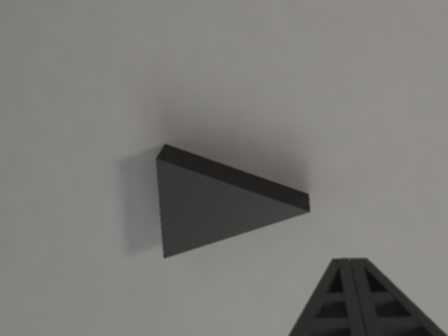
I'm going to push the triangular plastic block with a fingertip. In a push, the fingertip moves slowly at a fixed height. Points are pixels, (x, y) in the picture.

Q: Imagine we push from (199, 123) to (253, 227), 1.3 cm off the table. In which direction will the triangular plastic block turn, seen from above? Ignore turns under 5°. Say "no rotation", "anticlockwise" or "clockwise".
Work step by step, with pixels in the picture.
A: In the picture, it goes mostly down.
The center of mass is at (212, 201). Projected to the push's height, it's at (211, 206).
The push's line passes right of the center of mass.
Pushing down, right of the center of mass, turns it clockwise.
Answer: clockwise
